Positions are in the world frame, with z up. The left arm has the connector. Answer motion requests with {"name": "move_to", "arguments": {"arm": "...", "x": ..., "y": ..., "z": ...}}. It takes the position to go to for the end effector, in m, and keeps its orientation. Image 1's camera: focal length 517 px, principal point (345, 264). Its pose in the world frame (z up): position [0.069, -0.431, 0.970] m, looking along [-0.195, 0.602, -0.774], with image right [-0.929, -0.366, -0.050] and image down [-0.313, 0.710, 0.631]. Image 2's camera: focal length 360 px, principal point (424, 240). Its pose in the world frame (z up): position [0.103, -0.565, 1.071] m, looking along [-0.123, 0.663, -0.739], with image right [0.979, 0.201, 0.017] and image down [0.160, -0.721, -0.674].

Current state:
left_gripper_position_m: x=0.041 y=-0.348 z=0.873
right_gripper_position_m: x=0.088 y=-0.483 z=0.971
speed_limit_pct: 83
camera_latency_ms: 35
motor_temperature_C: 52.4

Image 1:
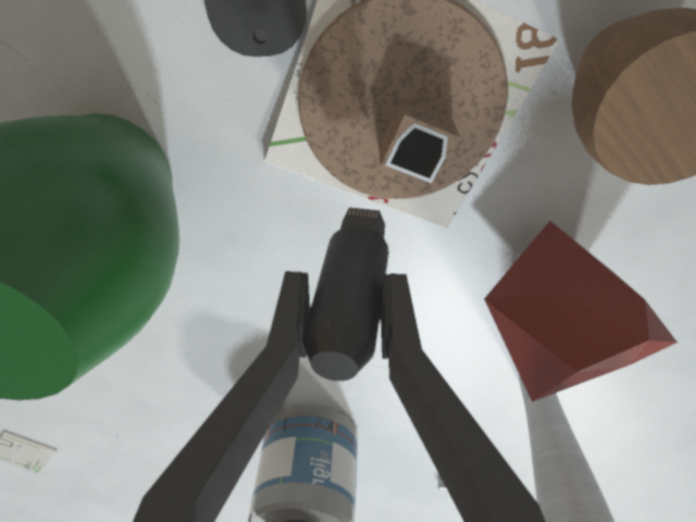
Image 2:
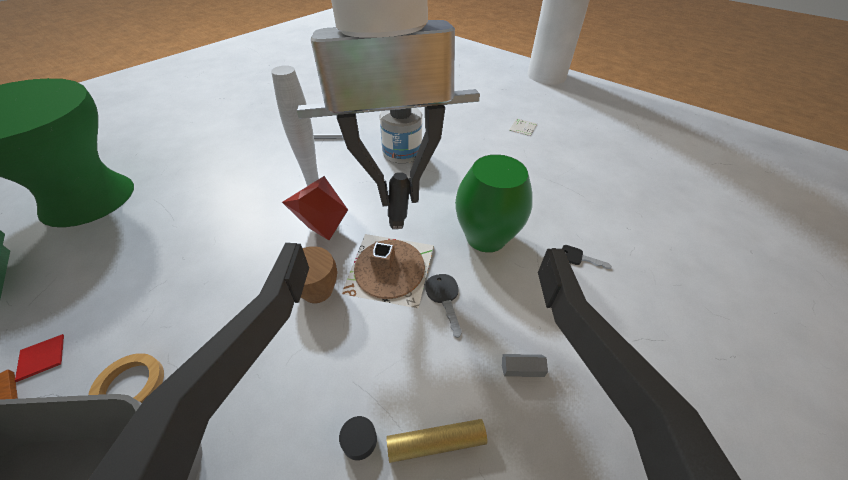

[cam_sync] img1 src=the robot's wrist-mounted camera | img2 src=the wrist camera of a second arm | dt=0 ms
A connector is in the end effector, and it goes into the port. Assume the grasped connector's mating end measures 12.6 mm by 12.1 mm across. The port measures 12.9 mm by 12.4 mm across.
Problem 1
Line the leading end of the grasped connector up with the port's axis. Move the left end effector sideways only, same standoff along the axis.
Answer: {"name": "move_to", "arguments": {"arm": "left", "x": 0.033, "y": -0.371, "z": 0.871}}
